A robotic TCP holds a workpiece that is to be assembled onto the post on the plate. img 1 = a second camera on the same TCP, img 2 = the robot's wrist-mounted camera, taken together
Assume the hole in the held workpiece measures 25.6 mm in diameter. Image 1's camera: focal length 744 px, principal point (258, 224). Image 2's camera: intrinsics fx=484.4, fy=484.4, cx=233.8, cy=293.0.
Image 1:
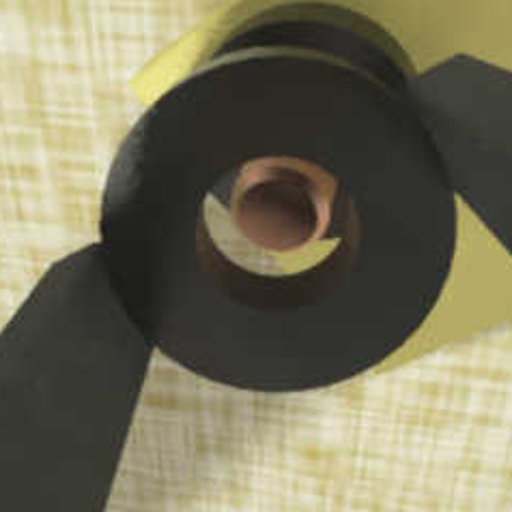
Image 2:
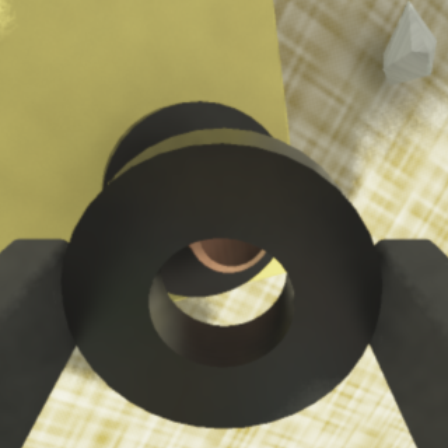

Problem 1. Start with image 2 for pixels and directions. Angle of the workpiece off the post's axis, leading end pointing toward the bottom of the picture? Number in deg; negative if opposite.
-6.9

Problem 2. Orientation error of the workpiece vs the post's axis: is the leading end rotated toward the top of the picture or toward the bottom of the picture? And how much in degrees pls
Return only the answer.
up, 6.9°

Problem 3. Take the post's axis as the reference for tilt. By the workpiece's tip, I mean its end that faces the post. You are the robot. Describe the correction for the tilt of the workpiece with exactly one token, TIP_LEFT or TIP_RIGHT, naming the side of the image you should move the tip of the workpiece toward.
TIP_LEFT

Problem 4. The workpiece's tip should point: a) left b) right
a

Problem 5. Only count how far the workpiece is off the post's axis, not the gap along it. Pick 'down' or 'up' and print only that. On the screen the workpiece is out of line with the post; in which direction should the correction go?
up

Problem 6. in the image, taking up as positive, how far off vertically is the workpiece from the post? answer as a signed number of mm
-5.8 mm

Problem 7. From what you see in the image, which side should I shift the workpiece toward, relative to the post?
The right

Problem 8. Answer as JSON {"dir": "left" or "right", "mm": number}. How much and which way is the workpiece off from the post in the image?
{"dir": "left", "mm": 4.7}
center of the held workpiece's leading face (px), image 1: (276, 207)
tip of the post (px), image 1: (277, 216)
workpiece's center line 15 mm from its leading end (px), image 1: (277, 236)
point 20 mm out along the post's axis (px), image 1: (257, 275)
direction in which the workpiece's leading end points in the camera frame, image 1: [0.01, -0.32, 0.95]
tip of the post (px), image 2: (234, 232)
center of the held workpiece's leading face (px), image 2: (223, 271)
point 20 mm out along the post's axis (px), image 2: (262, 255)
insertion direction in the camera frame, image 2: [-0.26, -0.33, 0.91]
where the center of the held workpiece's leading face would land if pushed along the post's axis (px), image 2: (213, 259)
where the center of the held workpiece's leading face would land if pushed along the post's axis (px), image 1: (284, 183)
